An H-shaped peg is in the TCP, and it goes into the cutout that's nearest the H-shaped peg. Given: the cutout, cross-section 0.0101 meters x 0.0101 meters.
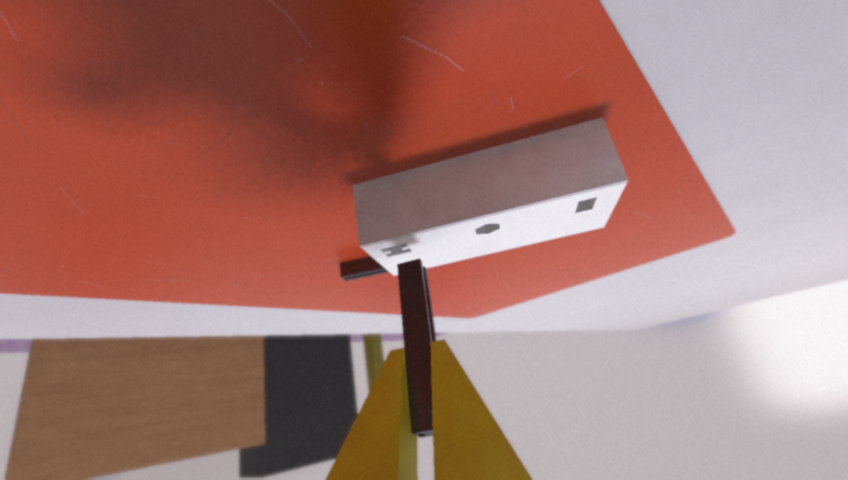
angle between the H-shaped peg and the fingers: 17 degrees
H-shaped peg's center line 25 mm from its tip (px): [419, 330]
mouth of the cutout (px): [396, 251]
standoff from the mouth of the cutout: 9.0 mm
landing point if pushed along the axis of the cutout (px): [408, 244]
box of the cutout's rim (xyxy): [380, 244, 410, 257]
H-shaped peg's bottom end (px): [412, 266]

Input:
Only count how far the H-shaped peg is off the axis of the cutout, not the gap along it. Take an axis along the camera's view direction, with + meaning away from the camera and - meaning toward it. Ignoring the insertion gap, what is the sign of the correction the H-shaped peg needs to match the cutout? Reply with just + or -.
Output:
+

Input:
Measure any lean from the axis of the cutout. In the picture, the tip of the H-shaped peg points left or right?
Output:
right

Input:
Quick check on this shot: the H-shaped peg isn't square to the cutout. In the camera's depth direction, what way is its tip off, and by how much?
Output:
Away from the camera, 13°
